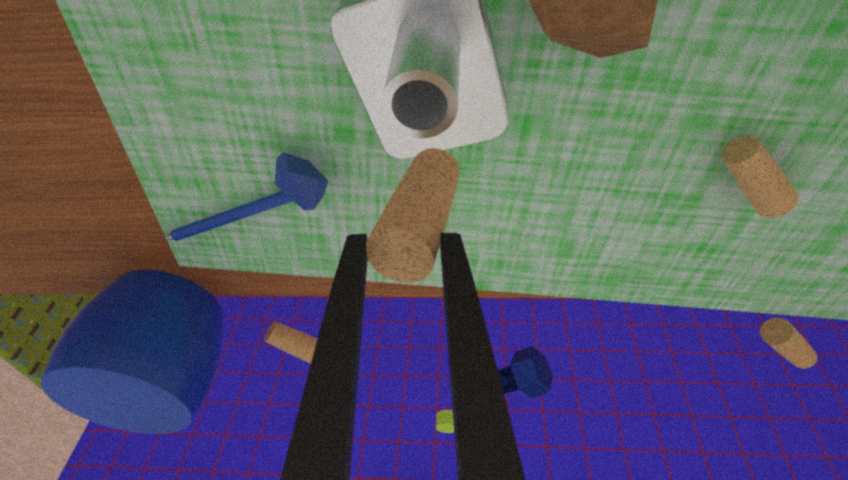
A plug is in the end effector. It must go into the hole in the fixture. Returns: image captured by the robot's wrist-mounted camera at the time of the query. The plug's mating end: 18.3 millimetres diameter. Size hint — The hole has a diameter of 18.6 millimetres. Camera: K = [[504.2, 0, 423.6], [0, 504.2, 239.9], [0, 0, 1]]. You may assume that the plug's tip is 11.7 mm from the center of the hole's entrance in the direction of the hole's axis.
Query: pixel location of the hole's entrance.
(419, 106)
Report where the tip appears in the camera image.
(436, 169)
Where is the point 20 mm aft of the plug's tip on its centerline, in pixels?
(421, 204)
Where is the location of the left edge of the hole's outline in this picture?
(391, 103)
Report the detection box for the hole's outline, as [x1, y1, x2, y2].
[391, 80, 447, 130]
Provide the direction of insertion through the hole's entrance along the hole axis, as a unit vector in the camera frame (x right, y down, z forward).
[0.07, -0.72, 0.69]
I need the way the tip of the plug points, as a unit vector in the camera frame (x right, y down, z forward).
[0.24, -0.64, 0.73]
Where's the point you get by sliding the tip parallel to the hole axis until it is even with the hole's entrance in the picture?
(437, 148)
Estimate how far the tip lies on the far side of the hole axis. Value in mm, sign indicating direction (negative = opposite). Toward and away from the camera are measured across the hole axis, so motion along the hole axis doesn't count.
16.0
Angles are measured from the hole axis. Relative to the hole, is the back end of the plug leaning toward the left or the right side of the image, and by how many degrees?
Toward the left side, 11 degrees
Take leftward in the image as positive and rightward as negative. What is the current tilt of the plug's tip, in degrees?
-11°
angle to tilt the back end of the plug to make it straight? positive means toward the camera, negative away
-4°
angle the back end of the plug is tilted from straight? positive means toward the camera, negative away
+4°
